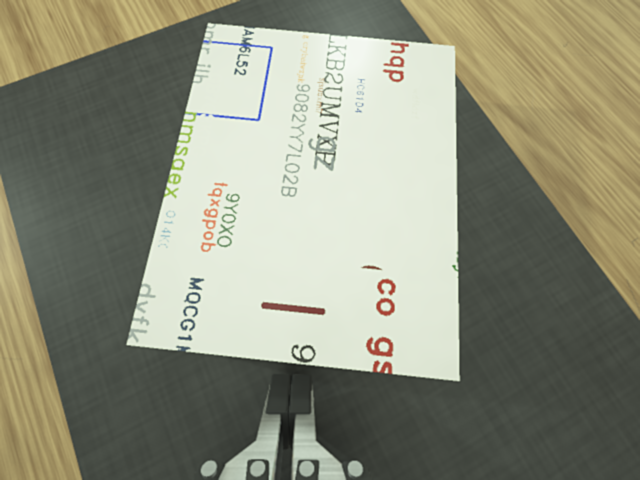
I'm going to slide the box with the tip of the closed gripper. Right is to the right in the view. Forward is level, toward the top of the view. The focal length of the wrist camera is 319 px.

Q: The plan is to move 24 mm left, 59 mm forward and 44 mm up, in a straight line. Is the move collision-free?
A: No.

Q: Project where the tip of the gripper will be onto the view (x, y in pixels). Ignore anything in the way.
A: (220, 234)

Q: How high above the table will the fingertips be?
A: 54 mm

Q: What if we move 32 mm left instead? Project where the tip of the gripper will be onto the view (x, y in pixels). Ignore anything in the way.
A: (218, 392)

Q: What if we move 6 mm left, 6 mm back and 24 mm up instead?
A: (270, 423)

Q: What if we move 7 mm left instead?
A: (276, 392)

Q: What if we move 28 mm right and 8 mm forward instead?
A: (356, 372)
